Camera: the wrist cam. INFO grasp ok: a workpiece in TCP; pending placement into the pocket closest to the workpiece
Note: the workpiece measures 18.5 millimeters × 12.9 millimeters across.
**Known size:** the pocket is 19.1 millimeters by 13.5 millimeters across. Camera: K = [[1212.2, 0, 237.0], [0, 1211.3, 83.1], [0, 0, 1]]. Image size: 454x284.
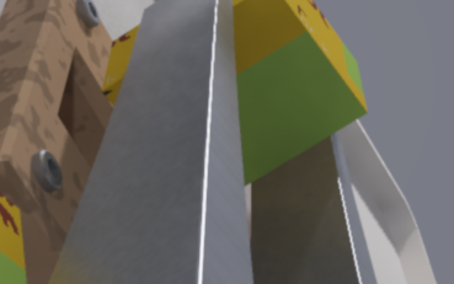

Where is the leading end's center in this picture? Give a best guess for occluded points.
(156, 125)
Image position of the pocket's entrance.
(114, 156)
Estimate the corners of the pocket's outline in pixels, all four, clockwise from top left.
(80, 63), (156, 187), (149, 251), (67, 119)
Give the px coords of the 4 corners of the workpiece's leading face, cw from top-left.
(112, 41), (204, 155), (201, 212), (101, 91)
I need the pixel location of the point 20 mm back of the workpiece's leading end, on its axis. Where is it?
(301, 34)
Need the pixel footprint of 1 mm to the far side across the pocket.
2.7
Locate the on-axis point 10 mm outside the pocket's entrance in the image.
(192, 123)
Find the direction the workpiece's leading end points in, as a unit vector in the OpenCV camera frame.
[-0.82, 0.51, 0.25]
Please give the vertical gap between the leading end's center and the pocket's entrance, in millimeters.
6.1 mm
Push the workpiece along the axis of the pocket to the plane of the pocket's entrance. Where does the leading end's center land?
(109, 145)
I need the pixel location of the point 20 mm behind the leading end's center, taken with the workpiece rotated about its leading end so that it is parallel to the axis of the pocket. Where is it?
(315, 57)
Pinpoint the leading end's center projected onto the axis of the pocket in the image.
(161, 136)
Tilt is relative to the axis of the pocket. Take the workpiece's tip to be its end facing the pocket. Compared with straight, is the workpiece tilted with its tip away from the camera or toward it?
It's tilted with its tip away from the camera.
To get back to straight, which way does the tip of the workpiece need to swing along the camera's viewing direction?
Toward the camera
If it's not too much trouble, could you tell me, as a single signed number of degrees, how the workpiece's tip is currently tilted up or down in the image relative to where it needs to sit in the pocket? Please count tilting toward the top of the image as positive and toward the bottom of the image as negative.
-9°
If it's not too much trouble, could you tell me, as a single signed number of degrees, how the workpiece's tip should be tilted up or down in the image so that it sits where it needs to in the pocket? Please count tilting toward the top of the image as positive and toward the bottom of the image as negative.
+9°
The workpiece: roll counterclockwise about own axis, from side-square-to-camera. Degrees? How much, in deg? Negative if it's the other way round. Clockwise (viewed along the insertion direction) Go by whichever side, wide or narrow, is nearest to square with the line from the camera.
22
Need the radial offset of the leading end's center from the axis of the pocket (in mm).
1.4 mm
